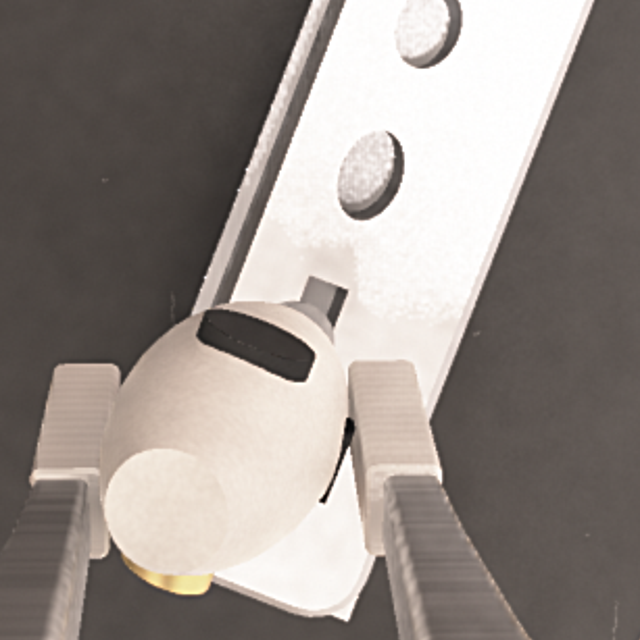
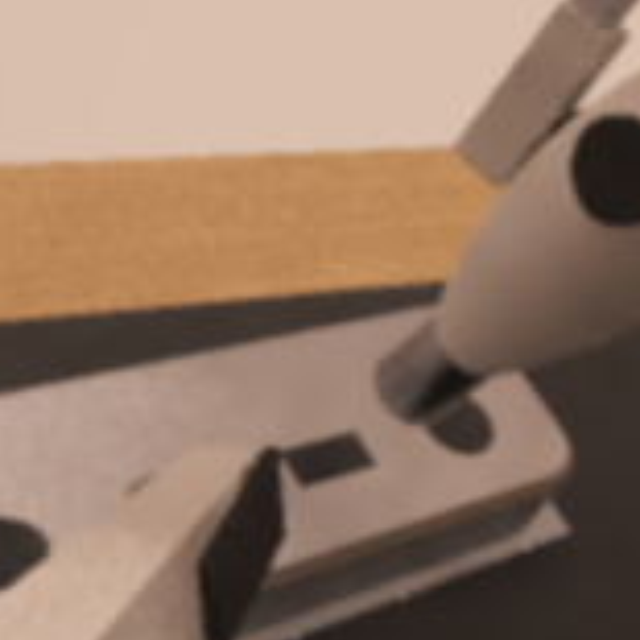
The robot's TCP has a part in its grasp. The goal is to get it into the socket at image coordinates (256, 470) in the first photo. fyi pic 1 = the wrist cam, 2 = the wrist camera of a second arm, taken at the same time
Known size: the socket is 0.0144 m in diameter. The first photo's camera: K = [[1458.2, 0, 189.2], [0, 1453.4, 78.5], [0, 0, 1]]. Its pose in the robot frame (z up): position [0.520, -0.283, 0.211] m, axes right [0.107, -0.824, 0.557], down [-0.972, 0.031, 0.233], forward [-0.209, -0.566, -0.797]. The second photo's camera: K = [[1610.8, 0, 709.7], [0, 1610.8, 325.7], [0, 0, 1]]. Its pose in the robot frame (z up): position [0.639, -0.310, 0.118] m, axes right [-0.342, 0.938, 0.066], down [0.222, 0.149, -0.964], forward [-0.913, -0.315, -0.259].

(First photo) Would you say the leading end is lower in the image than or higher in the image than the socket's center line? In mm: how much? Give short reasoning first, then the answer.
Leading end at [295, 339], socket at [256, 470]
Gap along the axis ≈ 24.2 mm
Pushed straight in, it lands at [289, 313]
Its miss has a component of 156.9 px up in the image
Scale that way ≈ 5.58 px/mm
Offset = 156.9 / 5.58 = 28.1 mm
Answer: Higher, 28.1 mm

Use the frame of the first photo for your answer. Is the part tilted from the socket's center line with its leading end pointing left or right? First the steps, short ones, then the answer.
Leading end at [295, 339]
50 mm back along its center line: [237, 416]
If it were straight, that would be at [314, 414]
The difference has a component of 76.0 px left
At about 7.85 px/mm, that's 76.0 / 7.85 = 9.7 mm
Its tail end leans asin(9.7 / 50) = 11° that way, so its leading end points right
Answer: Right
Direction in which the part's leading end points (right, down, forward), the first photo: [0.22, -0.02, 0.98]
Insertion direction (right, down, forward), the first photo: [0.03, -0.01, 1.00]
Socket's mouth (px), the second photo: [457, 422]
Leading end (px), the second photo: [407, 390]
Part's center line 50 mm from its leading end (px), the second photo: [619, 216]
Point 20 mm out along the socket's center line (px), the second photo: [510, 351]
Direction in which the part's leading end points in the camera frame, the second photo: [-0.68, 0.49, 0.55]
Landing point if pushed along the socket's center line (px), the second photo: [342, 481]

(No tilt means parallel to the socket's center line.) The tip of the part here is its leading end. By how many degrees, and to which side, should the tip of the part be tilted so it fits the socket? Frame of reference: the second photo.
11° to the right

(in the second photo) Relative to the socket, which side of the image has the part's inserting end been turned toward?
Left
